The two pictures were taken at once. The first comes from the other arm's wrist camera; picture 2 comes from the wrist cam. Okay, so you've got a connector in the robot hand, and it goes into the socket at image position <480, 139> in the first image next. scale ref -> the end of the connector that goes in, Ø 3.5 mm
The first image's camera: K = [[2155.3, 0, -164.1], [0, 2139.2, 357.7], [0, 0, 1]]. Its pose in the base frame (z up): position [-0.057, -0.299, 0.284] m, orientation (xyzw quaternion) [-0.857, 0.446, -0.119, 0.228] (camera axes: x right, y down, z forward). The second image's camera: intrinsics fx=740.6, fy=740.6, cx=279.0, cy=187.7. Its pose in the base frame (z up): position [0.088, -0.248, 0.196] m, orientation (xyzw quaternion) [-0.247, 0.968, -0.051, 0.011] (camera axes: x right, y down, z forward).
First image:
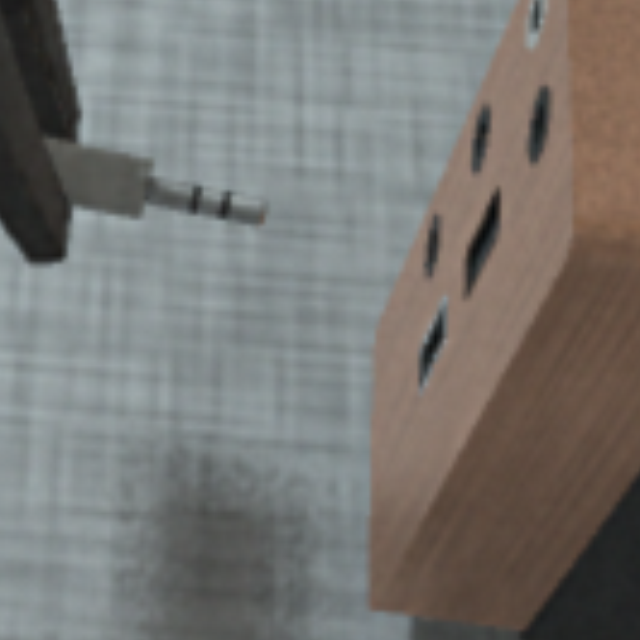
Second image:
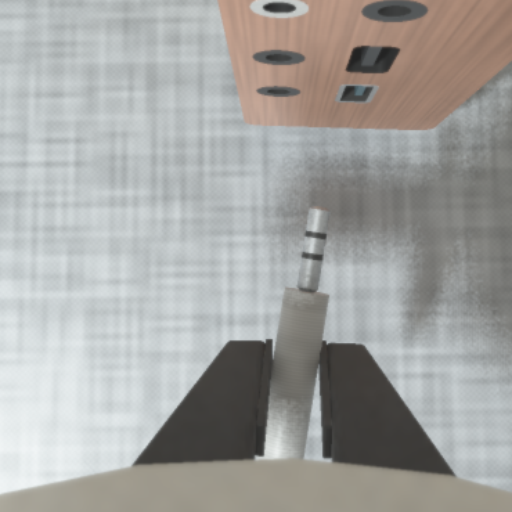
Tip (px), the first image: [265, 213]
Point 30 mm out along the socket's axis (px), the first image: [216, 109]
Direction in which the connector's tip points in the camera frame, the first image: [0.96, 0.21, -0.17]
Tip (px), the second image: [320, 207]
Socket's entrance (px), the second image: [278, 57]
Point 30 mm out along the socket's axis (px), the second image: [272, 250]
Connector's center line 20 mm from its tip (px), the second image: [301, 327]
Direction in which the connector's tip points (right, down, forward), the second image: [0.16, -0.99, 0.06]
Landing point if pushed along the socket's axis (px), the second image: [323, 73]
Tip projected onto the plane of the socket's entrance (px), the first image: [461, 236]
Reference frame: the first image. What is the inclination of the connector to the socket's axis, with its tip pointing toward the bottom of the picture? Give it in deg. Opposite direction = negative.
5
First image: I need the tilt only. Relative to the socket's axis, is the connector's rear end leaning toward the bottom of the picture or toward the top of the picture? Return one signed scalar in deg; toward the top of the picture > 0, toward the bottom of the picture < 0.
5
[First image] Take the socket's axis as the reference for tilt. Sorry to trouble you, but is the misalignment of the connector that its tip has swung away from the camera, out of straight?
No
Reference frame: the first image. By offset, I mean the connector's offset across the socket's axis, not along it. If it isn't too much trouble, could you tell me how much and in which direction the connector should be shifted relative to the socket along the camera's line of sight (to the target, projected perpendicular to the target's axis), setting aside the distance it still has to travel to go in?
2.7 mm toward the camera
